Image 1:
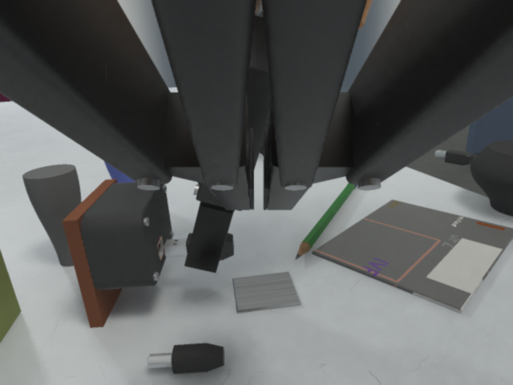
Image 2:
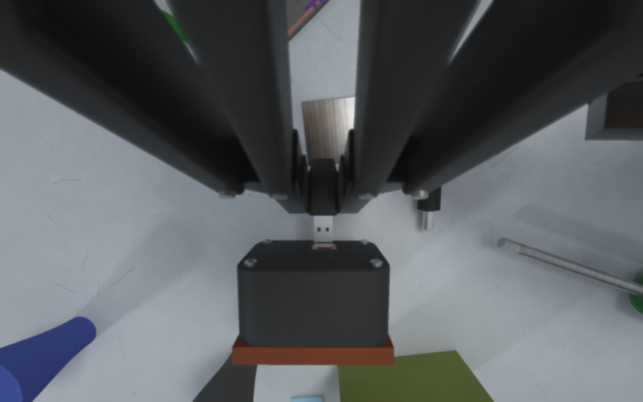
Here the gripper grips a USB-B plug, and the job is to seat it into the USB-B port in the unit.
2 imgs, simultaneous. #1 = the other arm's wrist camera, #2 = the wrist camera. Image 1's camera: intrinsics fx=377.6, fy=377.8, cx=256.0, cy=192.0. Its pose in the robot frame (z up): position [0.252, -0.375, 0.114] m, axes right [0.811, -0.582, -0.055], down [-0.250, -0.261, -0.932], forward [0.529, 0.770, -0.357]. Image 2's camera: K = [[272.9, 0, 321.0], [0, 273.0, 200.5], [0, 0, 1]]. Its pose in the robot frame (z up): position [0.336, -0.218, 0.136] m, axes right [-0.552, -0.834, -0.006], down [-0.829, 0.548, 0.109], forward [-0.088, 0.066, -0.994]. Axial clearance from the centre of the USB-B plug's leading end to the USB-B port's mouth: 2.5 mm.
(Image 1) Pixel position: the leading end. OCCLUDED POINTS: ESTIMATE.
x=165, y=249

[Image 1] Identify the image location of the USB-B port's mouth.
x=160, y=248

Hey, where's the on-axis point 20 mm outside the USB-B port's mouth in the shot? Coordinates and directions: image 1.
x=198, y=246

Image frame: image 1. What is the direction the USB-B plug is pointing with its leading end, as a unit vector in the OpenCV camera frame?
[-1.00, 0.06, -0.02]

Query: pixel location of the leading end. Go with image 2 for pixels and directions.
x=323, y=240

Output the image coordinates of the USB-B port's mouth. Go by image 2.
x=324, y=246

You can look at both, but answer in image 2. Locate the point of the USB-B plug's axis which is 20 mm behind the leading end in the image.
x=323, y=195

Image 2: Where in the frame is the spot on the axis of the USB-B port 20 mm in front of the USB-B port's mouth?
x=324, y=201

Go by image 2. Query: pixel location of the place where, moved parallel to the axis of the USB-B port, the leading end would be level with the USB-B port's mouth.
x=323, y=245

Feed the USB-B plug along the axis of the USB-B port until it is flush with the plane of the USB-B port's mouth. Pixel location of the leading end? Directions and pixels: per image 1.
x=161, y=249

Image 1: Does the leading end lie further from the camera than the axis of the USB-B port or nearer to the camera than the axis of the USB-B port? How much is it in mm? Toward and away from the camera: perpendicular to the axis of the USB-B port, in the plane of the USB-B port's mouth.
further, 1 mm

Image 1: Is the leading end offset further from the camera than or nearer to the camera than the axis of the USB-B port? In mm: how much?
further, 1 mm
